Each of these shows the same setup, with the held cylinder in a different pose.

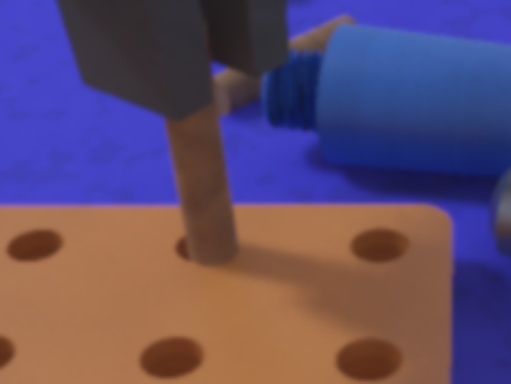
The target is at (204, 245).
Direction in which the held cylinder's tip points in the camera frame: [0.08, 0.68, 0.73]

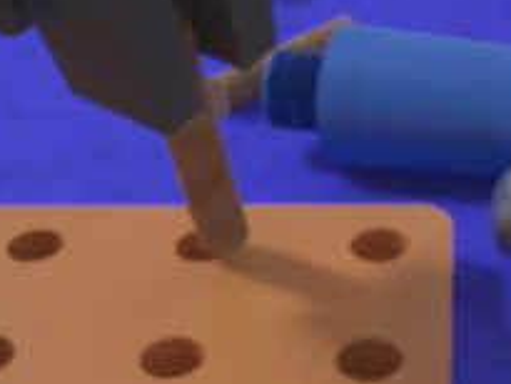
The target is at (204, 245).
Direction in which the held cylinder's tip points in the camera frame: [0.17, 0.58, 0.80]

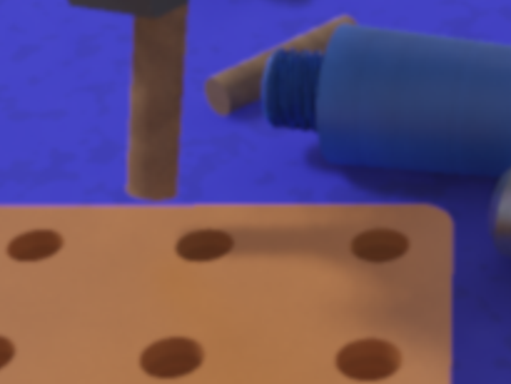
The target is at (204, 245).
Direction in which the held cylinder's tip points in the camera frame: [-0.12, 0.85, 0.51]

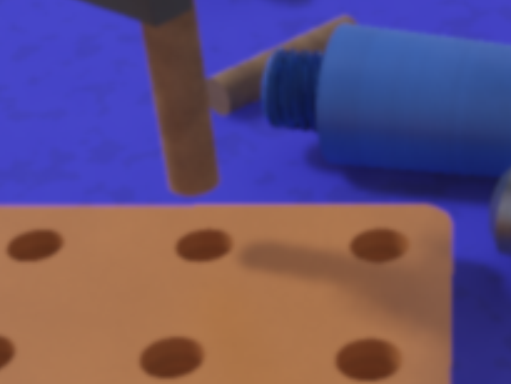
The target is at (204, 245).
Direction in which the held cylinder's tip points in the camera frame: [0.07, 0.71, 0.70]

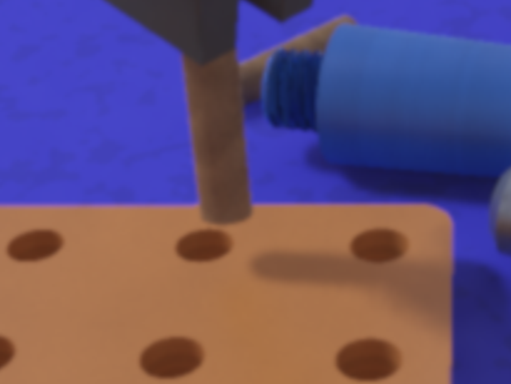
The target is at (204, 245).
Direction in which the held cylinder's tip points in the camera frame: [0.06, 0.82, 0.57]

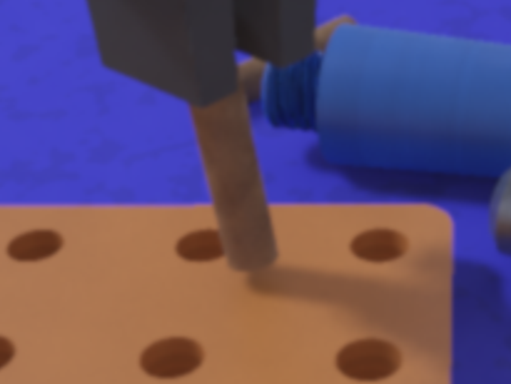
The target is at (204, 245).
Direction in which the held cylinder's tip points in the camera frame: [0.17, 0.77, 0.61]

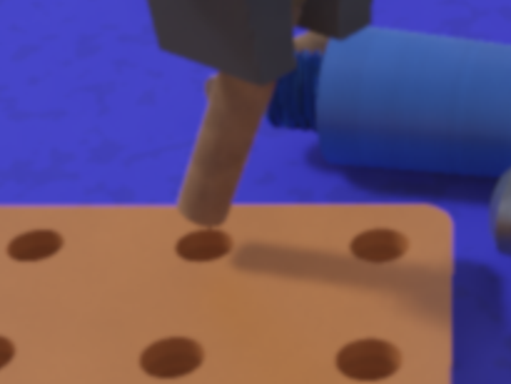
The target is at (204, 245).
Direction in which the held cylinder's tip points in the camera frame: [-0.33, 0.60, 0.73]

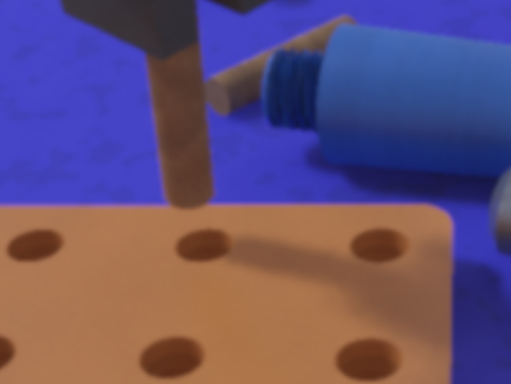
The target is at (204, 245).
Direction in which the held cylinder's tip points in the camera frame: [0.01, 0.66, 0.75]
